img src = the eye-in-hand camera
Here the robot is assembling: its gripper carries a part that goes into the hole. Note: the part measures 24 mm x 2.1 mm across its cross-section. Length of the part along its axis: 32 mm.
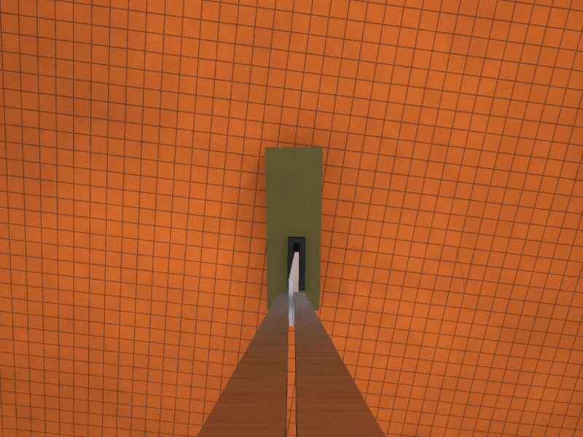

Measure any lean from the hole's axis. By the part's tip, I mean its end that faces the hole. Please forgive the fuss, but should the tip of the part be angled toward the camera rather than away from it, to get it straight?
No

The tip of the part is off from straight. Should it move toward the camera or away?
away
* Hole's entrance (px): [296, 264]
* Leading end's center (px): [296, 272]
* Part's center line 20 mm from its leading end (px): [293, 291]
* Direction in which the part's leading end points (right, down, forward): [0.10, -0.34, 0.94]
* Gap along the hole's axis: 0.0126 m
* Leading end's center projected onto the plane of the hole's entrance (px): [296, 264]
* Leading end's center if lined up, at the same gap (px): [296, 271]
